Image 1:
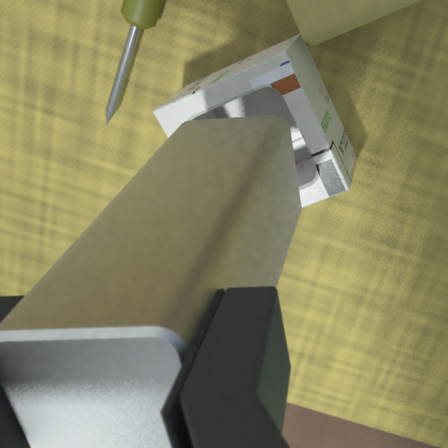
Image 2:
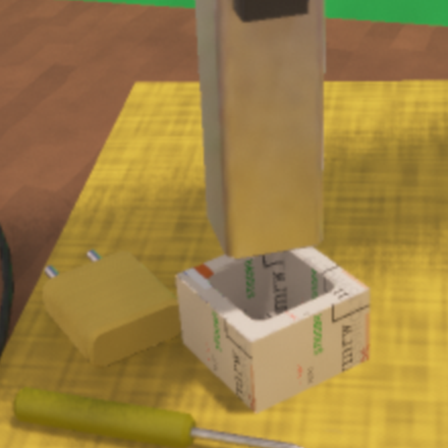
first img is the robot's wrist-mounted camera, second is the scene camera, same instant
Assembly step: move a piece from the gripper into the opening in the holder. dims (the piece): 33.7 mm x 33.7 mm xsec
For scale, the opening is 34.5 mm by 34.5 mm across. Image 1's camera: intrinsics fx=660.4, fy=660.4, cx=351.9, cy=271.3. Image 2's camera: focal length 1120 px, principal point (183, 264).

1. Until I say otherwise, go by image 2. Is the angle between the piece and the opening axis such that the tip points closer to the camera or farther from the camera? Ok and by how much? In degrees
closer, 1°

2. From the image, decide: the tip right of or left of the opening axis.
left

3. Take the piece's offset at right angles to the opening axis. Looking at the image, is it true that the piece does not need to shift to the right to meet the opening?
No

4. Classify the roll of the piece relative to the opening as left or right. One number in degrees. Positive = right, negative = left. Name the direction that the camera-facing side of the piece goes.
-18

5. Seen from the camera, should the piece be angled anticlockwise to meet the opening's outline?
Yes

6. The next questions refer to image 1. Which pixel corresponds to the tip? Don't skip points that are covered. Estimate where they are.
(242, 170)

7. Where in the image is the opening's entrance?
(252, 151)

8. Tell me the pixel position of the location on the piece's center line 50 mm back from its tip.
(196, 251)

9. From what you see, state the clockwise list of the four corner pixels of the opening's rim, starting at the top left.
(182, 123), (275, 82), (321, 178), (232, 213)

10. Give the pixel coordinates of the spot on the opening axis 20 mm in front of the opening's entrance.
(238, 173)

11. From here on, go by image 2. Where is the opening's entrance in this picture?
(270, 280)

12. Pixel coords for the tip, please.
(263, 229)

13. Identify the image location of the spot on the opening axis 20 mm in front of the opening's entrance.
(267, 233)

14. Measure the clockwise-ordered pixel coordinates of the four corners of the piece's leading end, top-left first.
(208, 214), (294, 200), (321, 245), (230, 260)

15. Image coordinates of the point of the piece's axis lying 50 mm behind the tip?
(260, 95)

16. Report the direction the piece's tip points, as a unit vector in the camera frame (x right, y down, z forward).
[0.06, 0.83, 0.55]

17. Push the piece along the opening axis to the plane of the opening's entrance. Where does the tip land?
(266, 279)

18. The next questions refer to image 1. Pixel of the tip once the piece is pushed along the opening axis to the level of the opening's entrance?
(256, 148)

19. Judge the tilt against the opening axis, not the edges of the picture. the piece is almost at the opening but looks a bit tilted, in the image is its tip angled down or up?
its tip is angled up.

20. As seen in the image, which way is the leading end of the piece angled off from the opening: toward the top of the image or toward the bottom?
top

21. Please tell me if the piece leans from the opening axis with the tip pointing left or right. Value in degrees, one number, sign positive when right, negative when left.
0
